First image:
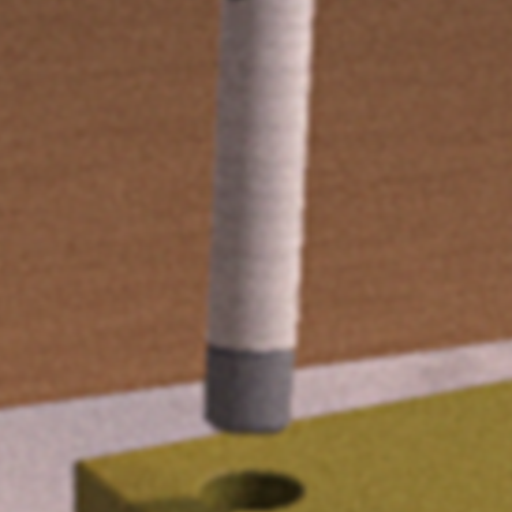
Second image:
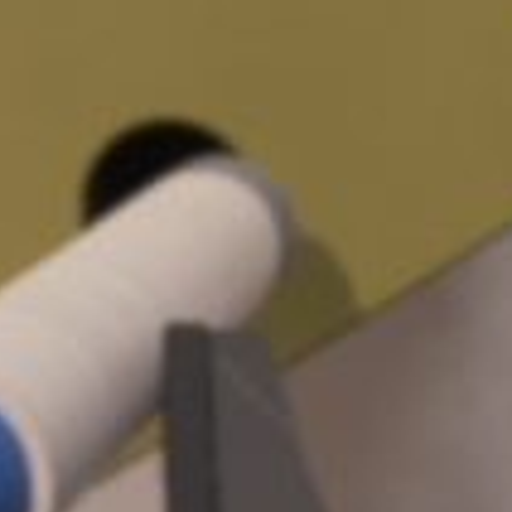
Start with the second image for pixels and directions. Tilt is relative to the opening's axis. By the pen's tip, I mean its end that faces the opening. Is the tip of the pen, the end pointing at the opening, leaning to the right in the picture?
Yes
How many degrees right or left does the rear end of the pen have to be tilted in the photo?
11° right.
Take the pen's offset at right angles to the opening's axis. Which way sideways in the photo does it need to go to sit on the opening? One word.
left
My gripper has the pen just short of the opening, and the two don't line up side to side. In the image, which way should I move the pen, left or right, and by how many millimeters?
Left, 3.5 mm
